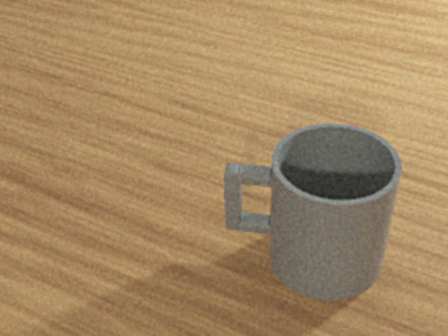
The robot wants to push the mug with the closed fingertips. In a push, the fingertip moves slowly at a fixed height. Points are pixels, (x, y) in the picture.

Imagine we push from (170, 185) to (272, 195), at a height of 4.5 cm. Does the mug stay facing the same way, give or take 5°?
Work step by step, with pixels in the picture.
In the picture, it goes mostly right.
The center of mass is at (319, 217). Projected to the push's height, it's at (320, 203).
The push's line passes through the center of mass.
Pushing right, through the center of mass, slides it with almost no turn.
Answer: Yes.
